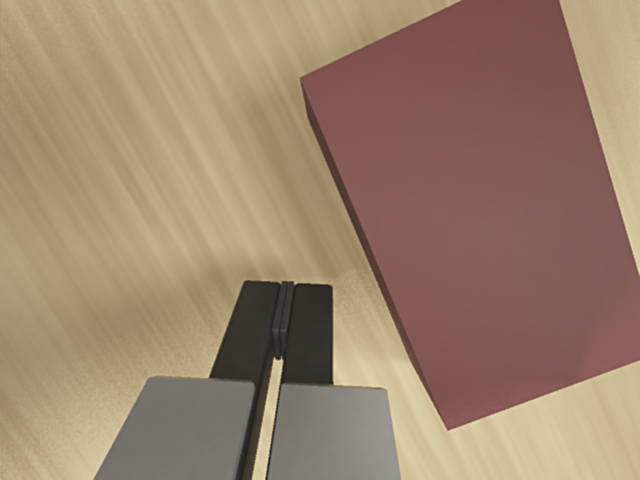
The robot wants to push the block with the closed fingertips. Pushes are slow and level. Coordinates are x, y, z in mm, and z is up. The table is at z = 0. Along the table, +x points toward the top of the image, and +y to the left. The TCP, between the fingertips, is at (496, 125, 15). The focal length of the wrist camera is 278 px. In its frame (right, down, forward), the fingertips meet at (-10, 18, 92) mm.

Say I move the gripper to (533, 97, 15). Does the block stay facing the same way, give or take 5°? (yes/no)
no
